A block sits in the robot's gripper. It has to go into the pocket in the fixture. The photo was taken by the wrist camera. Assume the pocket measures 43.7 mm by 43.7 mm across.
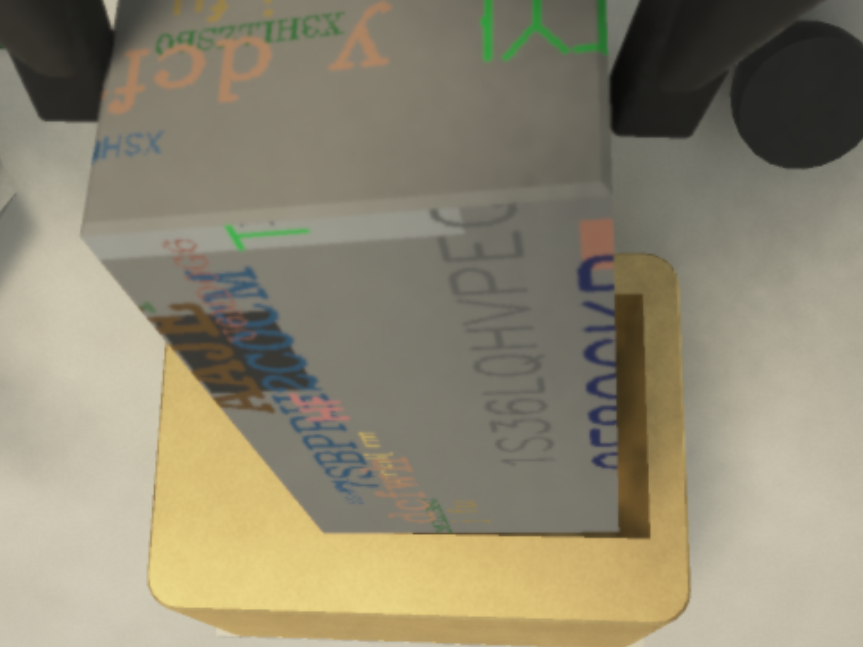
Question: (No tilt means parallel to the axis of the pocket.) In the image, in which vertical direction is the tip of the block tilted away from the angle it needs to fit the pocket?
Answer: Down

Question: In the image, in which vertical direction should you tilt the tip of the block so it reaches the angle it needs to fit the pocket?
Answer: Up

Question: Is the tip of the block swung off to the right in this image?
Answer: Yes.

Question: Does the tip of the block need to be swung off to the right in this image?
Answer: No.

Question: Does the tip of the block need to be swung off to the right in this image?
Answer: No.

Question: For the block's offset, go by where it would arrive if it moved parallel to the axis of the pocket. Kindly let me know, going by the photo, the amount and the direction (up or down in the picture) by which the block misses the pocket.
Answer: Down, 4.8 mm

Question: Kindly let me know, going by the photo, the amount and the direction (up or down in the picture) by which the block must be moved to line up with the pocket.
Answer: Up, 4.8 mm

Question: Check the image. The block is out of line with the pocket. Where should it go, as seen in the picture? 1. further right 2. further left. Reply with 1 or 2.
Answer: 1

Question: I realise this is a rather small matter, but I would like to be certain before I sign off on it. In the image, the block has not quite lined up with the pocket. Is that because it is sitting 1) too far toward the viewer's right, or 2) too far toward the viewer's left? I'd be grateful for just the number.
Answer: 2

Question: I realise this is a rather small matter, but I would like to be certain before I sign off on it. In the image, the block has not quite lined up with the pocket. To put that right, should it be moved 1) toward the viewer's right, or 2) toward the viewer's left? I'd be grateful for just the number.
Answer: 1
